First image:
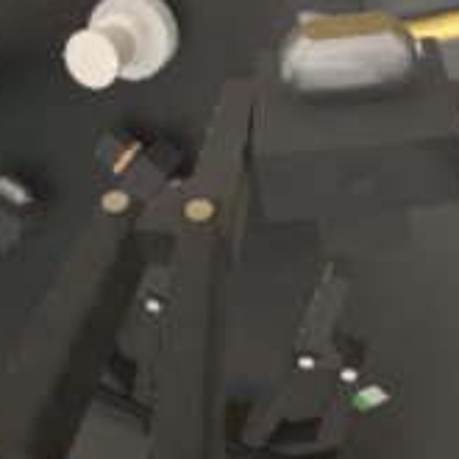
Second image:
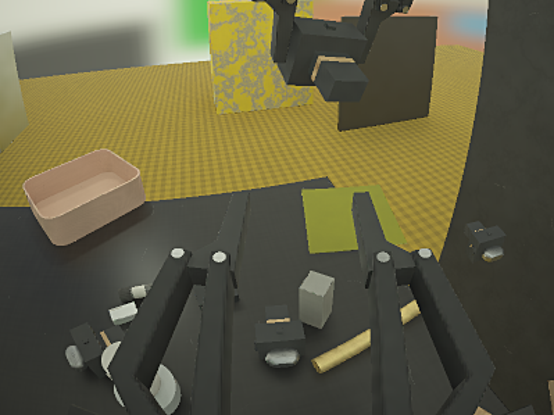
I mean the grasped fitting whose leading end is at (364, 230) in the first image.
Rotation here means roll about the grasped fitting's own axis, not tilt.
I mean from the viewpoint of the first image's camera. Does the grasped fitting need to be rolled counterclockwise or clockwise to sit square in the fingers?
clockwise
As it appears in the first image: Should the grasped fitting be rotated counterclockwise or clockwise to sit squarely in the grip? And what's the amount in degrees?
clockwise, 5°
